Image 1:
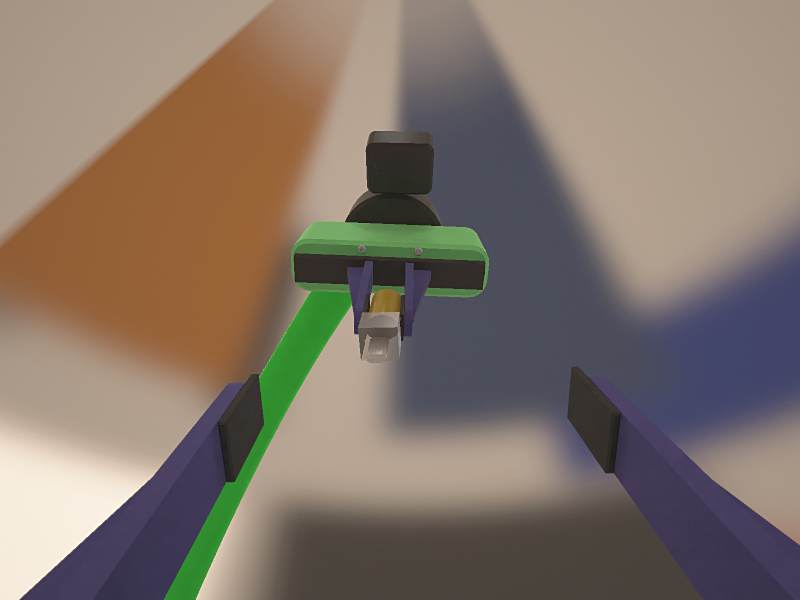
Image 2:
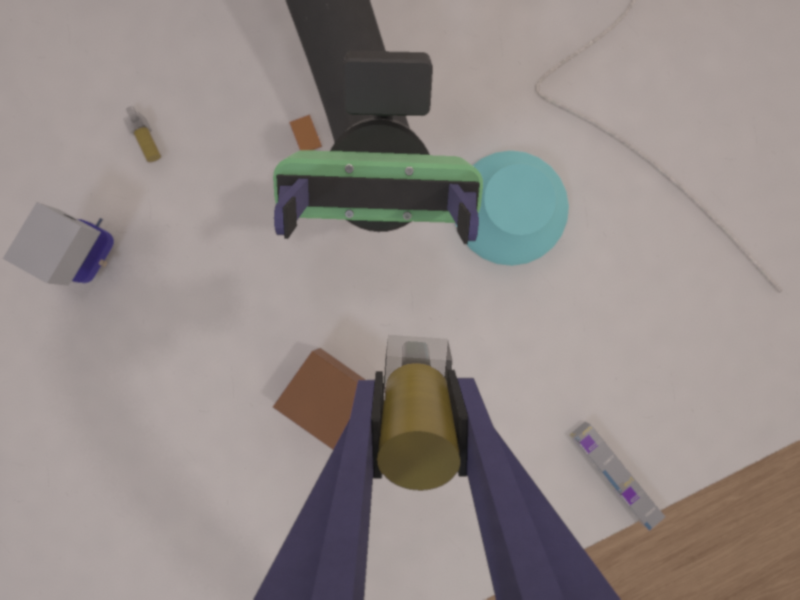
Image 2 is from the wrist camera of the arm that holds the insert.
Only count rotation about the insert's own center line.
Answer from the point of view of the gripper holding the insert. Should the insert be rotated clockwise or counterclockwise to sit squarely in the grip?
counterclockwise
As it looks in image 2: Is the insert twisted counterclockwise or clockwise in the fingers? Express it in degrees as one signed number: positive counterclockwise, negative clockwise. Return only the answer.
-5
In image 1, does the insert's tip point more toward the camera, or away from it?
toward
